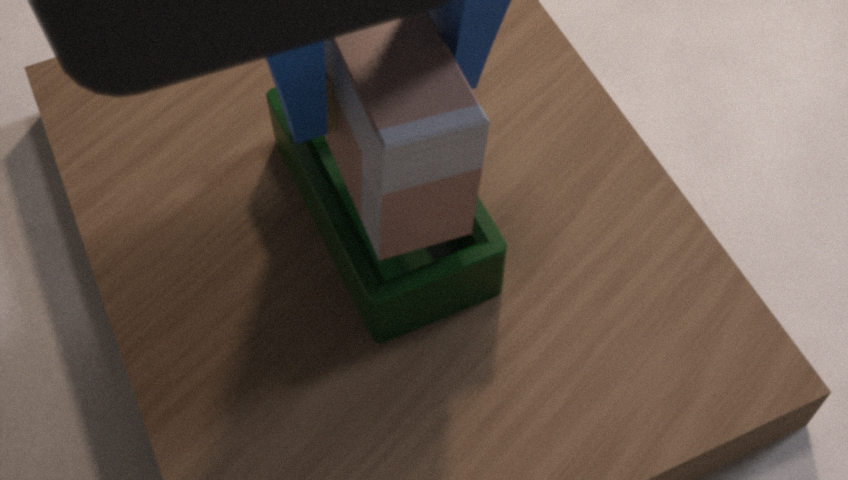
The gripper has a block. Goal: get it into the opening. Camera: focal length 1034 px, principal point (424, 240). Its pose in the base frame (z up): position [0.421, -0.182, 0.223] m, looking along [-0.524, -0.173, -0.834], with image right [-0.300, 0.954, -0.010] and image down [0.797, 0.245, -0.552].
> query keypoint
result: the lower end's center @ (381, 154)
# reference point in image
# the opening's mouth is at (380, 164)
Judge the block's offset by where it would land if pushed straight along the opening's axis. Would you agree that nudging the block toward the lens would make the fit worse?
Yes
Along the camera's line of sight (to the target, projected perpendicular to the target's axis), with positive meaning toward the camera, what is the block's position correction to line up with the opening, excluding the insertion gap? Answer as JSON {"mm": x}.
{"mm": -1}
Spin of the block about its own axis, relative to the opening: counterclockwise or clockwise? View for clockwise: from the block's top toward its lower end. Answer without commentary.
clockwise
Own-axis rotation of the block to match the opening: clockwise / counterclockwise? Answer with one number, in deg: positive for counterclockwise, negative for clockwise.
3
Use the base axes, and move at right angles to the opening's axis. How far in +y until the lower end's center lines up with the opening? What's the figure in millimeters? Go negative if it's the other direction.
-1
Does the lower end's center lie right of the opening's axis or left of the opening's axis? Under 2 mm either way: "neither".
neither
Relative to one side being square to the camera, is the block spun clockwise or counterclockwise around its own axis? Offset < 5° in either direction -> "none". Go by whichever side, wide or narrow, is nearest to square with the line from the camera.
counterclockwise
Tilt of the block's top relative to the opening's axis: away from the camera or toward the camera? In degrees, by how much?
1° away
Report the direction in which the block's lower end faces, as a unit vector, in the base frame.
[0.05, -0.06, -1.00]
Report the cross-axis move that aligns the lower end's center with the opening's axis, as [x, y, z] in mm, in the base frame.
[-1.0, -0.9, 0.0]
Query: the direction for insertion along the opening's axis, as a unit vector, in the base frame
[0.00, 0.00, -1.00]
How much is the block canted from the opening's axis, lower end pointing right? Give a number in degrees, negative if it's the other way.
-4
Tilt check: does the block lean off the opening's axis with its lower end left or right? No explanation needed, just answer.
left
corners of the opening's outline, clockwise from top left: (291, 97), (376, 68), (477, 238), (384, 275)
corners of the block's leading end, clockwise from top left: (303, 82), (381, 63), (467, 233), (380, 259)
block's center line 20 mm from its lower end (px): (383, 92)
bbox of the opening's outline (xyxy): [291, 68, 477, 275]
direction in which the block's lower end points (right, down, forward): [-0.06, 0.57, 0.82]
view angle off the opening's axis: 38°
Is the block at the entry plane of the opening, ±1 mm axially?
no
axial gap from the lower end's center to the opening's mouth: 5 mm
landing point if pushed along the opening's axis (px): (382, 169)
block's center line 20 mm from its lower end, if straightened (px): (377, 94)
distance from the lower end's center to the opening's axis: 1 mm
